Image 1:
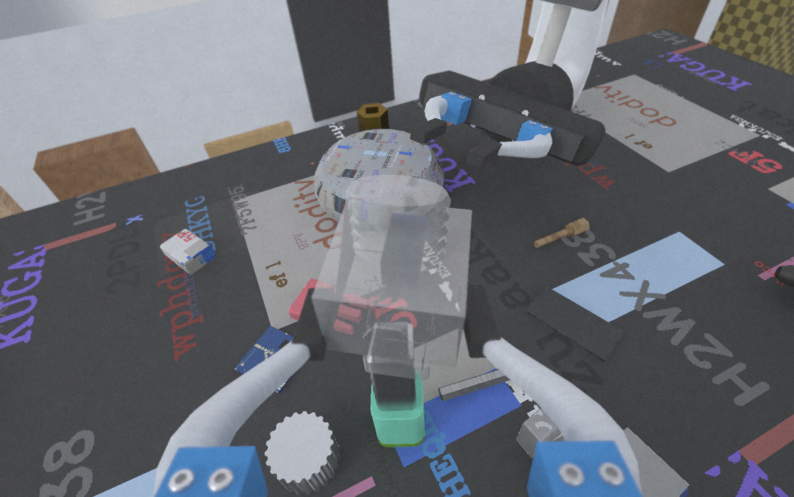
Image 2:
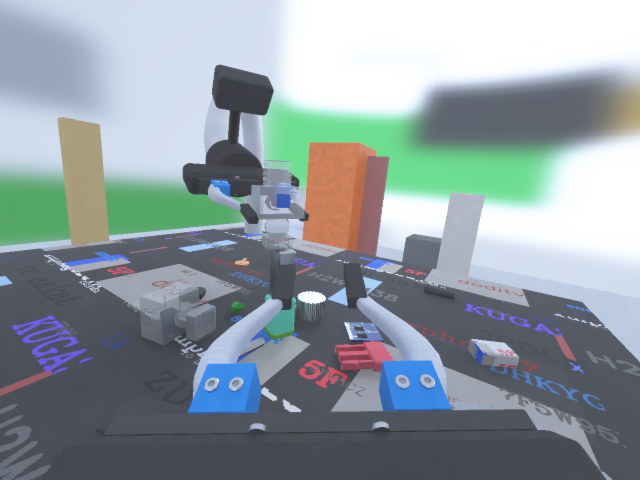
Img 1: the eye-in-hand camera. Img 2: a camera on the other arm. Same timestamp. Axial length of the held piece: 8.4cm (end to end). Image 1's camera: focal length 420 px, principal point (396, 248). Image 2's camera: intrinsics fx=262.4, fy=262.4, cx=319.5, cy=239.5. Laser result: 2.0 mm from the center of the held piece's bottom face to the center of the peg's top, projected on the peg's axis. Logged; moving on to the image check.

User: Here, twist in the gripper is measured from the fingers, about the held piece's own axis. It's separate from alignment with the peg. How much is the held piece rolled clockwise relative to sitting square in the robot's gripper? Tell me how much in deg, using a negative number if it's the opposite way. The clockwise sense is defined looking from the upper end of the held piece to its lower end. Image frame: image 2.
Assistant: +10
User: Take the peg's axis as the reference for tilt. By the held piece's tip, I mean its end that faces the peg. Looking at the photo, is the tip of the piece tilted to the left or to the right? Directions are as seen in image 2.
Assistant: To the right.
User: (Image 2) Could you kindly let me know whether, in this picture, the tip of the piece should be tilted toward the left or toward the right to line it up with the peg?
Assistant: The tip should be tilted toward the left.
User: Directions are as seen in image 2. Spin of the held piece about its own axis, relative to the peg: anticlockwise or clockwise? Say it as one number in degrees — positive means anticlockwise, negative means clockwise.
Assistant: -10
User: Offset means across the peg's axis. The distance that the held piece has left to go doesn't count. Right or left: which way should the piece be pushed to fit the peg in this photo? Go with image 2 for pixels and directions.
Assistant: It should be pushed to the right.
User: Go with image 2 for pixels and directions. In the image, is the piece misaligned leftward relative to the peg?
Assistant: Yes
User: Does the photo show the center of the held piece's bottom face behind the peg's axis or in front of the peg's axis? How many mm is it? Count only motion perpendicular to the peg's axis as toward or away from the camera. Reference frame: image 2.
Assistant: 2.8 mm behind
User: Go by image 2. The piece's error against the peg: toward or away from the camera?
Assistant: Away
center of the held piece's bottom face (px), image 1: (401, 347)
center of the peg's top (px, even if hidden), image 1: (389, 338)
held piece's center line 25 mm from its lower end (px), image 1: (400, 314)
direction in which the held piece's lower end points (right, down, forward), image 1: [0.02, 0.67, 0.74]
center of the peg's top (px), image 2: (283, 249)
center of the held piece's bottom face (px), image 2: (277, 246)
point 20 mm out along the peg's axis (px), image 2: (284, 229)
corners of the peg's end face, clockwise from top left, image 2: (273, 247), (287, 246), (294, 250), (280, 251)
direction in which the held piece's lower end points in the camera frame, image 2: [-0.04, 0.98, 0.21]
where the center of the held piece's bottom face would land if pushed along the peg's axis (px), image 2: (276, 248)
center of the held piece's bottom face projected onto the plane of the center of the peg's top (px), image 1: (401, 349)
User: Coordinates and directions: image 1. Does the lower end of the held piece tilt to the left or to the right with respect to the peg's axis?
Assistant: left
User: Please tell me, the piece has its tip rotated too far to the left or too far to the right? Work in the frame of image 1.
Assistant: Too far to the left.
